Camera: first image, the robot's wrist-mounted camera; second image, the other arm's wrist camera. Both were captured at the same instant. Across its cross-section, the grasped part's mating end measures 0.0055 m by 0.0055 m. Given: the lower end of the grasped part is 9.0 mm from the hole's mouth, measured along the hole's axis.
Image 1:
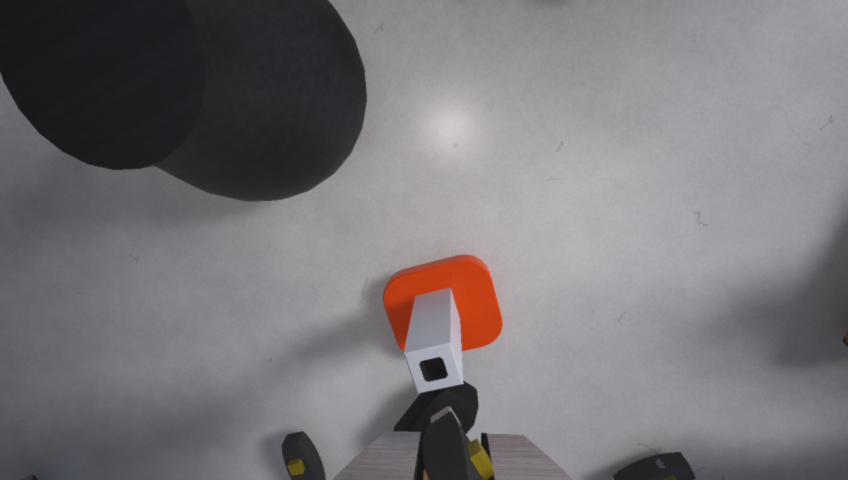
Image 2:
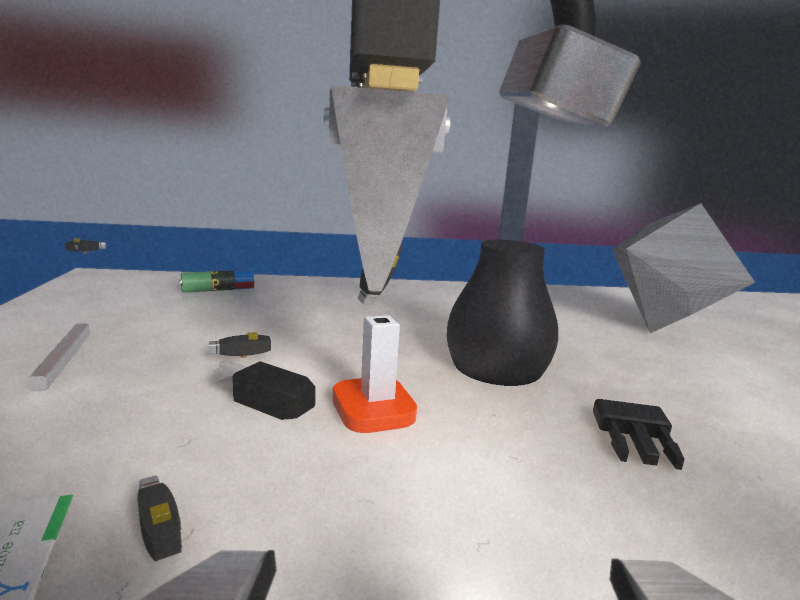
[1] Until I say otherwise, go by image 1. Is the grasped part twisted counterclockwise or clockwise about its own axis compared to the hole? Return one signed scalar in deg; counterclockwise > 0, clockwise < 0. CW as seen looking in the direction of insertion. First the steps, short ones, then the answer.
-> Across its tip, its midline runs from (435,427) to (455,414)
Matched to the hole, that would run from (434,424) to (456,417)
So it's rolled about 16° counterclockwise
Final answer: 16
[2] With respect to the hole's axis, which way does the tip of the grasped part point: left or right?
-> Left
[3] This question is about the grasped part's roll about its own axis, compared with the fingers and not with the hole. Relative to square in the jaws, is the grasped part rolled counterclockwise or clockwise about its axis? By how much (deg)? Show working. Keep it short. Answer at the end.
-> Across its tip, its midline runs from (435,427) to (455,414)
Square in the fingers, that would run from (433,421) to (457,420)
So it's rolled about 32° counterclockwise
Final answer: 32° counterclockwise
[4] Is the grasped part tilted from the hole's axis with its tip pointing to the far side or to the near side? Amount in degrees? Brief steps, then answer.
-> If it were straight, the grasped part would be seen about 41° from end-on
It's seen about 23° from end-on
Its tail end leans 41 - 23 = 18° to the near side, so its tip points to the far side
Final answer: 18° to the far side
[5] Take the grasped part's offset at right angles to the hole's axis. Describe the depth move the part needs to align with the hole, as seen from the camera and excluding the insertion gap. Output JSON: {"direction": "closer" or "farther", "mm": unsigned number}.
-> {"direction": "closer", "mm": 7.3}
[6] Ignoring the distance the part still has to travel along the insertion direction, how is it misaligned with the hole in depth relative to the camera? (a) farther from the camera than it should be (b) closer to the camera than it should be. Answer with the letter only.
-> a
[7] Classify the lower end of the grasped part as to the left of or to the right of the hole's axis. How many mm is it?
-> 3.3 mm right
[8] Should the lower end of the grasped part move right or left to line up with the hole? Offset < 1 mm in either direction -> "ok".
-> Left
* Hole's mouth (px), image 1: (433,369)
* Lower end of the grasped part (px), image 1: (445,421)
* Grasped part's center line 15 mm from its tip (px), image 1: (452,454)
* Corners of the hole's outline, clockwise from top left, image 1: (418,361), (442,356), (449,377), (425,382)
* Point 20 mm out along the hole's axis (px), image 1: (429,428)
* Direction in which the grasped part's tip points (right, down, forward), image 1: [-0.04, 0.03, 1.00]
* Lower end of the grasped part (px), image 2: (365,301)
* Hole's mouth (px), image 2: (381,320)
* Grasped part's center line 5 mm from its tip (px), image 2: (369,291)
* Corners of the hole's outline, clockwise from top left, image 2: (372,318), (386,317), (390,322), (376,323)
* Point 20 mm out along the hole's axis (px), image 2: (384,274)
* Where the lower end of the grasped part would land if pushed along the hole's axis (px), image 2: (364,322)
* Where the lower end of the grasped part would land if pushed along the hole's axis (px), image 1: (445,395)
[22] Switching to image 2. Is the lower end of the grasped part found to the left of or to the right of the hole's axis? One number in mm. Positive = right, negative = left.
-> -7.3
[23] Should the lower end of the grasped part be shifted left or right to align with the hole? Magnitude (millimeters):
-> 7.3 mm right
